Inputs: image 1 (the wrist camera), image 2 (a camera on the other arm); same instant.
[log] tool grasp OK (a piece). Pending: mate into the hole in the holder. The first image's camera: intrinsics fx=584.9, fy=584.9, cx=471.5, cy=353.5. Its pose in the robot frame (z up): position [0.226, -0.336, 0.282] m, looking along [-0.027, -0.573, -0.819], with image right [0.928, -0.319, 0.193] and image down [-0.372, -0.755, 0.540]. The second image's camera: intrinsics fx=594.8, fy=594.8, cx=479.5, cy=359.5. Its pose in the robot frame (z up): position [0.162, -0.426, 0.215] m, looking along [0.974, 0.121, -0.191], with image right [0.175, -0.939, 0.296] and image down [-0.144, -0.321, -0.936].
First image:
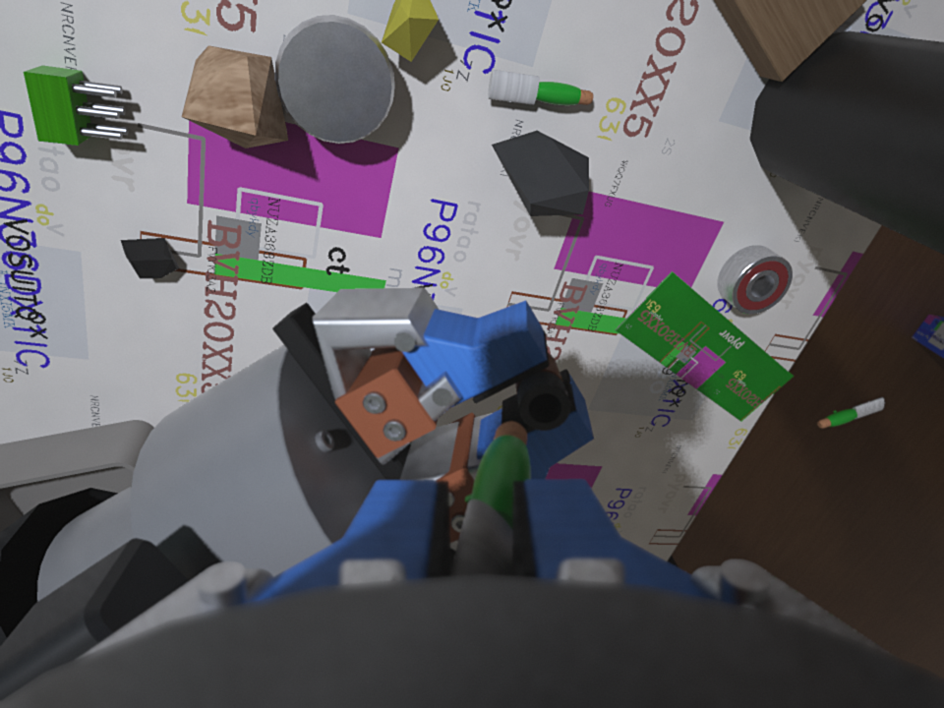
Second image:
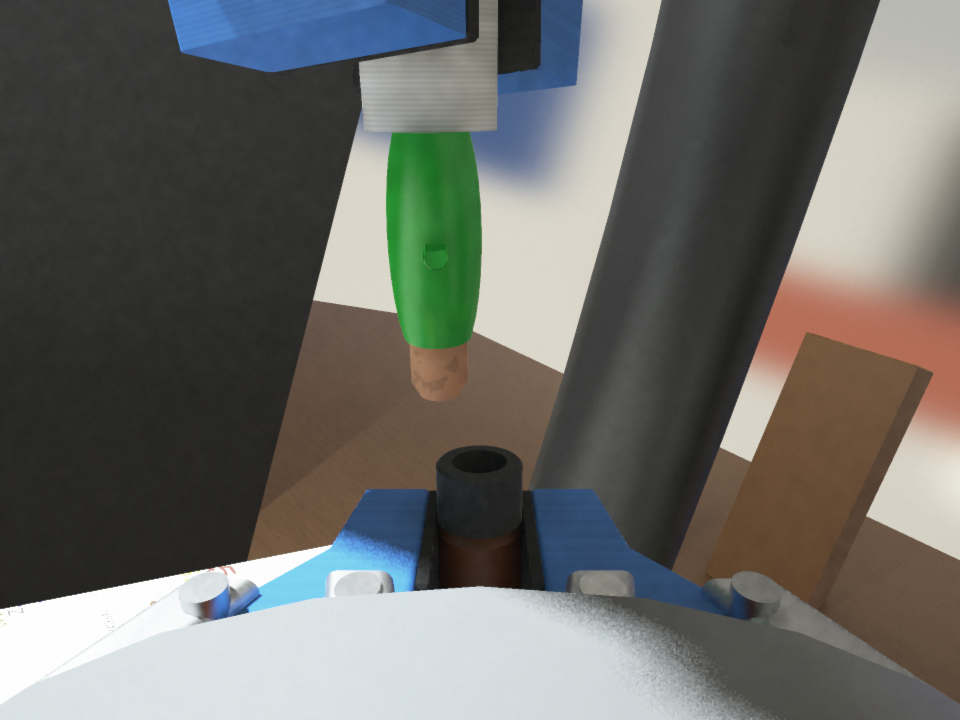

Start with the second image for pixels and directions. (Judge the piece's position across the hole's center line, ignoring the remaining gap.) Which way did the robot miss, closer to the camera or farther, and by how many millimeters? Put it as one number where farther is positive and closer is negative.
-6 mm
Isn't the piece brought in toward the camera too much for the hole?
Yes
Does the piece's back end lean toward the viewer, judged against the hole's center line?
yes
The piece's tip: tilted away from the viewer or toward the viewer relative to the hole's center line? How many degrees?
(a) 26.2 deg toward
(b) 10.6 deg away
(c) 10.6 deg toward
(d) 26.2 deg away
b
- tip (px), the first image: x=512, y=431
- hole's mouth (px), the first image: x=545, y=408
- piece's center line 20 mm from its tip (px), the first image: x=499, y=498
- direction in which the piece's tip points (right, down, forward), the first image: [0.16, -0.43, 0.89]
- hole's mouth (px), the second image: x=479, y=461
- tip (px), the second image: x=440, y=391
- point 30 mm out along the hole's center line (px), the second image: x=477, y=216
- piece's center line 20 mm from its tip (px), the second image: x=433, y=208
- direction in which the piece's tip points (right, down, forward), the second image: [0.00, 0.90, 0.43]
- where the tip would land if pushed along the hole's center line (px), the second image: x=442, y=484
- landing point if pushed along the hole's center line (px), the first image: x=509, y=406
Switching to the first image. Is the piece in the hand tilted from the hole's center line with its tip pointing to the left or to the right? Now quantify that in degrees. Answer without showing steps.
9.8 deg right
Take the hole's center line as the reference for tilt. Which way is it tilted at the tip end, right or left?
right
